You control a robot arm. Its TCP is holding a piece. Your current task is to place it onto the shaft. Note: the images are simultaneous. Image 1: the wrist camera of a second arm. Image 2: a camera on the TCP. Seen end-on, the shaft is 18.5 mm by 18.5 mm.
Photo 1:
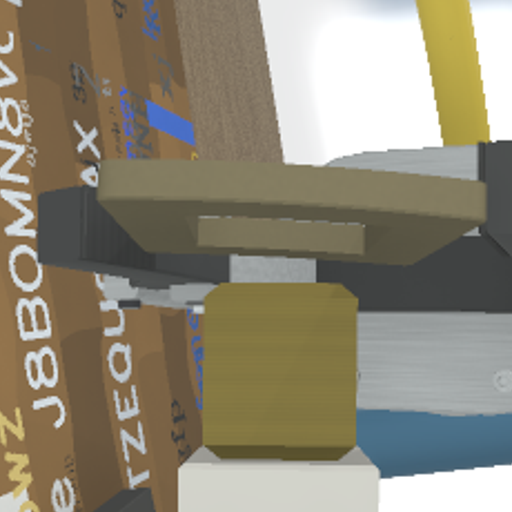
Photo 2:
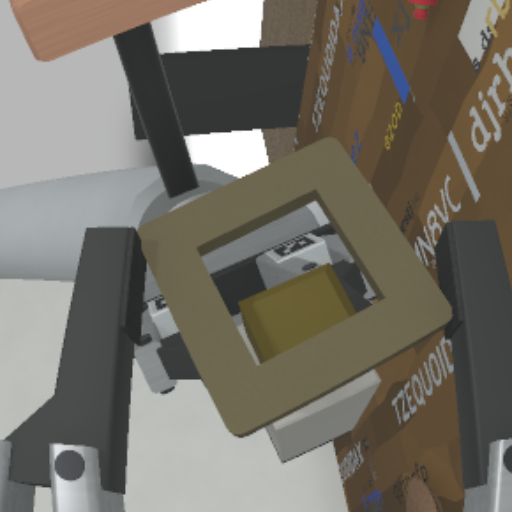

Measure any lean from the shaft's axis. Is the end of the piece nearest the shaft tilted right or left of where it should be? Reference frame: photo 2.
right
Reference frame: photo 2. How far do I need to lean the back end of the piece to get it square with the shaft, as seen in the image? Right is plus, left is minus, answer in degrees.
2°
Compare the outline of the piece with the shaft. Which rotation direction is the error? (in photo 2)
Counterclockwise
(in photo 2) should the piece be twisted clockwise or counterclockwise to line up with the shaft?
clockwise
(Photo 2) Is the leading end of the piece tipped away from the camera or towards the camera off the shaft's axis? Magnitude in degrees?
Away, 1°
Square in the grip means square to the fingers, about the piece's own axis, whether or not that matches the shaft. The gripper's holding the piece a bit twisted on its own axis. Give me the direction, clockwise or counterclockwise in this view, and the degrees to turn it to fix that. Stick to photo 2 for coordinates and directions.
Clockwise, 27°
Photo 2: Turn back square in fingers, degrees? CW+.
+27°
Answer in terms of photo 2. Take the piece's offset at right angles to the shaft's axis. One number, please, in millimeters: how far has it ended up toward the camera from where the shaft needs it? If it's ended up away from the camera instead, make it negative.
-5.1 mm
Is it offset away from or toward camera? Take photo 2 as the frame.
Away
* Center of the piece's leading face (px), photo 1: [284, 236]
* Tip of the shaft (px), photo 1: [281, 288]
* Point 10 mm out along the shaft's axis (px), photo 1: [281, 214]
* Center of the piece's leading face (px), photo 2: [289, 281]
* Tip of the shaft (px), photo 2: [306, 321]
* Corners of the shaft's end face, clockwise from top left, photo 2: [251, 303], [324, 271], [361, 340], [285, 375]
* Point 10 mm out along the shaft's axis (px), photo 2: [307, 302]
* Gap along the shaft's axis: 6.0 mm
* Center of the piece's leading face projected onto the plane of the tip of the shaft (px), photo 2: [289, 294]
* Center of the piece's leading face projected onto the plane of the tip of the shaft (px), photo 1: [284, 283]
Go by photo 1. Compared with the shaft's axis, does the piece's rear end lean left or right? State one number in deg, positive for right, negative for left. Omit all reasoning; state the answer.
2
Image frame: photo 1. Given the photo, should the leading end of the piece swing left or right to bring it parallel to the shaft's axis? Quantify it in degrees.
Right, 2°
